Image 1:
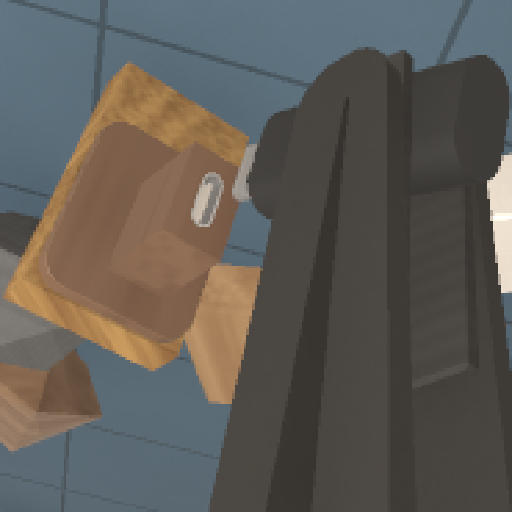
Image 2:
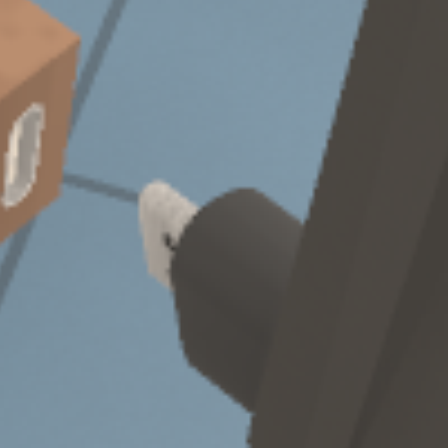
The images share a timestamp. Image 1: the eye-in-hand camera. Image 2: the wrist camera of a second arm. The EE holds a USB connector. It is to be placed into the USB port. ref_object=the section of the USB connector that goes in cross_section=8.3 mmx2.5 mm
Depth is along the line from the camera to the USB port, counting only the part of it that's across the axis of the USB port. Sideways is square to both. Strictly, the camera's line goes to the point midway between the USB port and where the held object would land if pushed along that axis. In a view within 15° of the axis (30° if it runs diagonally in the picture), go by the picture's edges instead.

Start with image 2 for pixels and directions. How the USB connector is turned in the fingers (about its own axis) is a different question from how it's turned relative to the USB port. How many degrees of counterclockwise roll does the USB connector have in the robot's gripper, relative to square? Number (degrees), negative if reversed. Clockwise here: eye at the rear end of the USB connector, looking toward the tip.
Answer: 7
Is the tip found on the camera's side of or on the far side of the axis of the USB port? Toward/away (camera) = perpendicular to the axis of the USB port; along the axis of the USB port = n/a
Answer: Camera's side
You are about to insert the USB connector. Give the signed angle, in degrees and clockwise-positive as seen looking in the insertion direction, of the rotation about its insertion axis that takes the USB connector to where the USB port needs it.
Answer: +7°
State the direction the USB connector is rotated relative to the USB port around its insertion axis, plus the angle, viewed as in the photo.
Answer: counterclockwise, 7°
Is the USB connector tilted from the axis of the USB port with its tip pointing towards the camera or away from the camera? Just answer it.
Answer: Away
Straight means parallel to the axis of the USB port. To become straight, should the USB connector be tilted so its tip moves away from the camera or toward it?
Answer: It should be tilted so its tip moves toward the camera.
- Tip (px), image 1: (245, 173)
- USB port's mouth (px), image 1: (207, 199)
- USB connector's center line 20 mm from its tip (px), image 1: (346, 149)
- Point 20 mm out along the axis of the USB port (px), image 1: (288, 140)
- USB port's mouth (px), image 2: (22, 156)
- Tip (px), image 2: (154, 226)
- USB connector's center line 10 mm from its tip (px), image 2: (249, 299)
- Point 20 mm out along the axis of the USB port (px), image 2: (237, 317)
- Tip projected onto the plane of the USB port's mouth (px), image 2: (31, 135)
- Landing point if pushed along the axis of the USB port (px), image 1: (200, 205)
